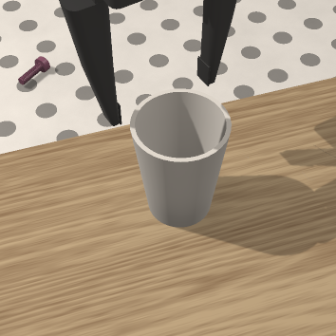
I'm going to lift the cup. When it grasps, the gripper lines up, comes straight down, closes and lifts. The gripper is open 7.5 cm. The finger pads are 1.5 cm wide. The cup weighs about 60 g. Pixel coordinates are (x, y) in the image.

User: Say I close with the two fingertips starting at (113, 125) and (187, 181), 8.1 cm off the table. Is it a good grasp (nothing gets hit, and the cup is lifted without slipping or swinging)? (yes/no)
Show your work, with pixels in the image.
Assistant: Way in: clear.
The fingers overlap it by 1.1 cm from their tips.
They meet a corner or a slope.
That's too steep for friction to hold.
Answer: no
